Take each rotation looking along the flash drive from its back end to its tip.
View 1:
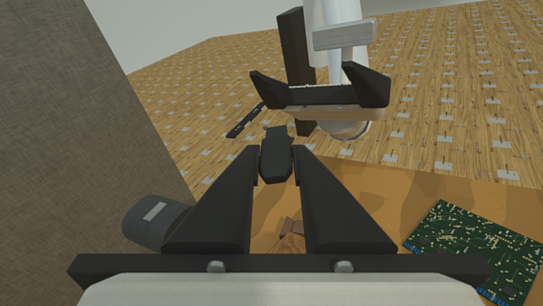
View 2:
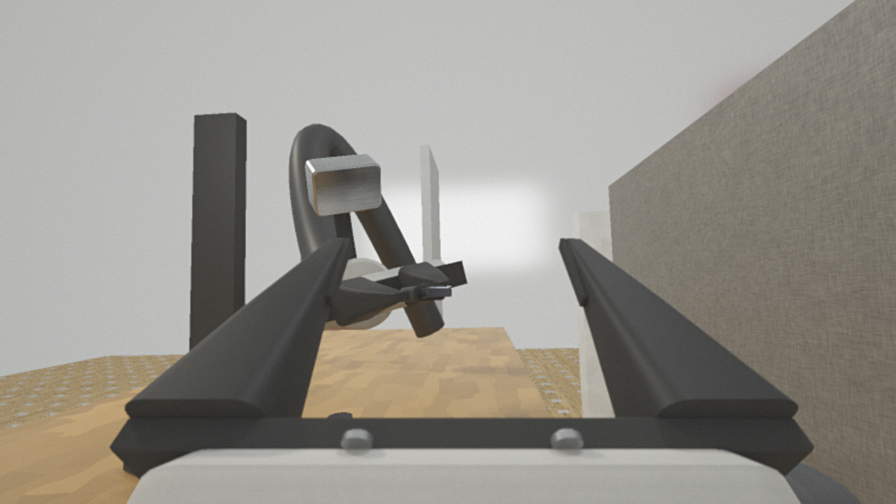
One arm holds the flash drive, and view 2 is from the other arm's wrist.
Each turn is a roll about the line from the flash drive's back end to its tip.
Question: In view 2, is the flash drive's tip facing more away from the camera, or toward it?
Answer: toward
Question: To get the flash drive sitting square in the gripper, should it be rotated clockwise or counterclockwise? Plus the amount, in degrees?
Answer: clockwise, 12°
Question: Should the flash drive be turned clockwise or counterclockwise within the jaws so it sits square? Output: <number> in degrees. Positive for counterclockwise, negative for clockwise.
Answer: -12
